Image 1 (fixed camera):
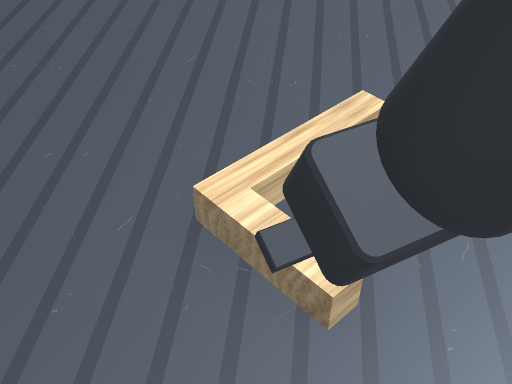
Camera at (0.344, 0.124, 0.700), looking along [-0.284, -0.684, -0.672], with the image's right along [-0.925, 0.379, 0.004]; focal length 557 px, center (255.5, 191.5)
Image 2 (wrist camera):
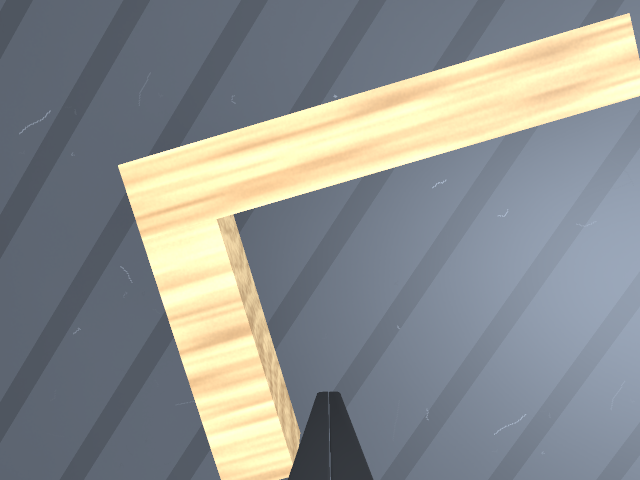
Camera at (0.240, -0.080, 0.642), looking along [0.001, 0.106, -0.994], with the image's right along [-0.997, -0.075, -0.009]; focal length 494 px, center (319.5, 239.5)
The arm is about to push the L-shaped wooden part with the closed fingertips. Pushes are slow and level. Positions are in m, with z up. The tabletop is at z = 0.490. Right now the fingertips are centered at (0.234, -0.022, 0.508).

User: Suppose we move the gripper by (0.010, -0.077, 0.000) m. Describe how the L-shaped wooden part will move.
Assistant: It slides along with almost no turn.

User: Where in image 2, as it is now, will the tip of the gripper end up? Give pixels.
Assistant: (314, 116)

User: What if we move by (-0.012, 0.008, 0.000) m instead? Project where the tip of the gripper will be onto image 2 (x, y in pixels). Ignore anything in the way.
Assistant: (369, 424)
